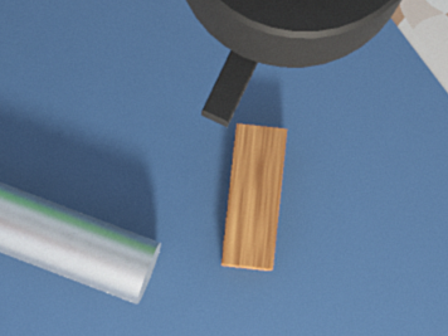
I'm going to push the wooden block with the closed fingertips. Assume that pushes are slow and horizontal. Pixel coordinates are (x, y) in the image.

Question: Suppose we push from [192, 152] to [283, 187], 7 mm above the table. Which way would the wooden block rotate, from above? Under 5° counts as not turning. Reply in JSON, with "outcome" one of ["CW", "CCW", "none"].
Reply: {"outcome": "CW"}
